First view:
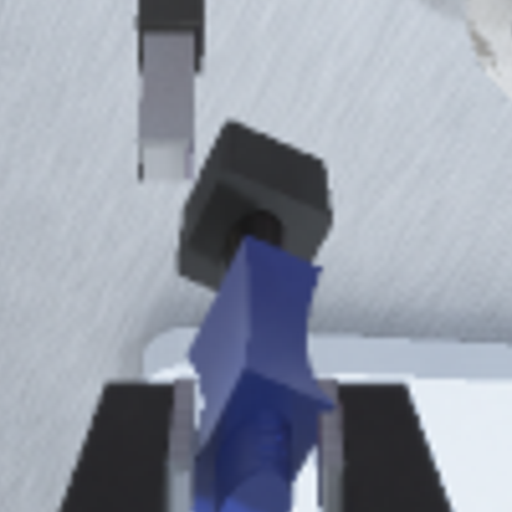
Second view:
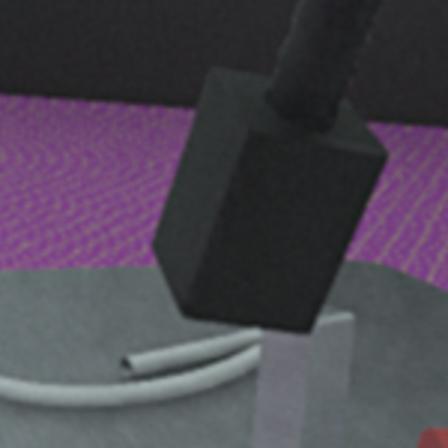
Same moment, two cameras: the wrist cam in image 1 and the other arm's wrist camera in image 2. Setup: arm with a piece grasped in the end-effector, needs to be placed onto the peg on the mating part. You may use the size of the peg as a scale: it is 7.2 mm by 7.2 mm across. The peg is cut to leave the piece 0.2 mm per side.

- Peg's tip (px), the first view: (164, 164)
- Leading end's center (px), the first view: (254, 187)
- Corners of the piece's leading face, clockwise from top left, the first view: (226, 116), (328, 162), (280, 256), (180, 212)
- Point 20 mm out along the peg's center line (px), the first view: (160, 267)
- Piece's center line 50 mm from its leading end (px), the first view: (253, 350)
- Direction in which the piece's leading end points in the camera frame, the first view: [0.00, -0.38, 0.93]
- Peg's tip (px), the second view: (309, 309)
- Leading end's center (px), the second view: (228, 289)
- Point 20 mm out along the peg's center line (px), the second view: (325, 127)
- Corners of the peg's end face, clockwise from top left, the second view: (270, 306), (307, 300), (348, 311), (311, 319)
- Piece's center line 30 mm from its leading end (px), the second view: (334, 19)
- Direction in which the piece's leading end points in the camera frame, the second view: [-0.27, 0.80, 0.53]
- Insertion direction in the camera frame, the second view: [-0.04, 0.96, 0.29]
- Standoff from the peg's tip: 3 mm
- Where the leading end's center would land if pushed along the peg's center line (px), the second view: (226, 321)
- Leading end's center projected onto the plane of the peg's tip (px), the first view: (253, 170)

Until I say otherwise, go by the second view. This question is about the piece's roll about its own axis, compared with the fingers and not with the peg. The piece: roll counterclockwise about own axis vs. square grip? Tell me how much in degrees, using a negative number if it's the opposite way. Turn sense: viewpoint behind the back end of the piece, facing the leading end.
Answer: -25

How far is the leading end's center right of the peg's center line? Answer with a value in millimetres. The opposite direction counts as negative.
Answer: -9

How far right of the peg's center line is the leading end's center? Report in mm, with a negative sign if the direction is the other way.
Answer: -9

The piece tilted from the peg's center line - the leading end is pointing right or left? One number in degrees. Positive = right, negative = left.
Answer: -16

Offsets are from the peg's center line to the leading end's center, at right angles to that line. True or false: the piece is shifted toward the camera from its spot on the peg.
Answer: True

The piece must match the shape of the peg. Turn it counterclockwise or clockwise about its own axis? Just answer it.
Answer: Counterclockwise

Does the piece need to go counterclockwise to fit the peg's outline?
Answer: Yes

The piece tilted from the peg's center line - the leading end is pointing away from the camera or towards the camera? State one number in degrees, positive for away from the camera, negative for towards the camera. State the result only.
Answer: +14

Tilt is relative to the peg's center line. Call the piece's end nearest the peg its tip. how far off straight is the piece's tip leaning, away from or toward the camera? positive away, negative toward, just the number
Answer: +14°

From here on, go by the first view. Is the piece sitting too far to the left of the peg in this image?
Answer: No

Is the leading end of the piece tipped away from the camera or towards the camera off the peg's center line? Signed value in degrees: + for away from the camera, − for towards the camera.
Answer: +21

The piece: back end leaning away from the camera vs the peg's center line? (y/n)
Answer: No
